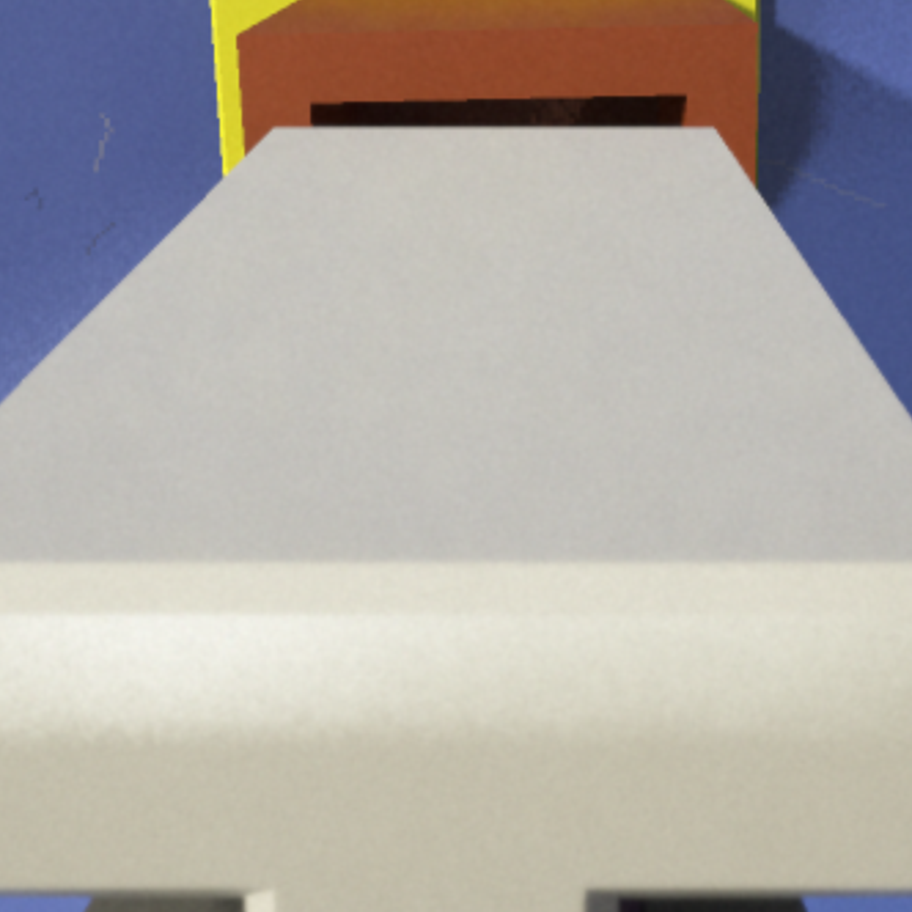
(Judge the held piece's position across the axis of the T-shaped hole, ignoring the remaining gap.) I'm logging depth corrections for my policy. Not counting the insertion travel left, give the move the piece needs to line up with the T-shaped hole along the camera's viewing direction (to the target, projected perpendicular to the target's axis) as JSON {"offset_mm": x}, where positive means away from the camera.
{"offset_mm": 1}
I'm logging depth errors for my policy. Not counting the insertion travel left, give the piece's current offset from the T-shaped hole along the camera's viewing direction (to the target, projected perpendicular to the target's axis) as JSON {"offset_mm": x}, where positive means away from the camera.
{"offset_mm": -1}
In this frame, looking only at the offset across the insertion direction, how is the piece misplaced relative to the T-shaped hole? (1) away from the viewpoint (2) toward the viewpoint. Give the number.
2
